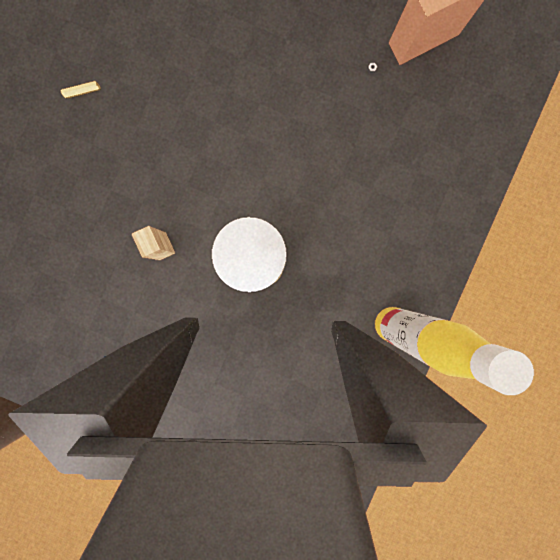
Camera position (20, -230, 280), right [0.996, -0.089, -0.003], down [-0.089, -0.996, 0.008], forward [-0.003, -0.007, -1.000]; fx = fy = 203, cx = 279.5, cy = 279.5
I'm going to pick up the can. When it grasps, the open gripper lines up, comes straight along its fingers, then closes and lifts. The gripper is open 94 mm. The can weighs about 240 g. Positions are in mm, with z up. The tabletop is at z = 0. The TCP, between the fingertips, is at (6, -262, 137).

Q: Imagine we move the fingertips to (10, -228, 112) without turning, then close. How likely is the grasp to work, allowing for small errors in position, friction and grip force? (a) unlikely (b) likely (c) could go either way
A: c
